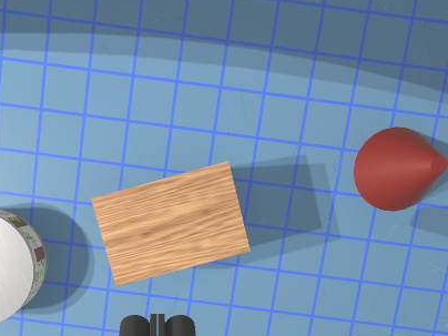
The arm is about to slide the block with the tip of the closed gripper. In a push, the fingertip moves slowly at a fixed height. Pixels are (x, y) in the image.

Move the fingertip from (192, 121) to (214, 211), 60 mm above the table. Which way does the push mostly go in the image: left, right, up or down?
down

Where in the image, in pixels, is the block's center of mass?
(169, 221)

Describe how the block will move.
It slides, and turns clockwise by about 35° (seen from above).
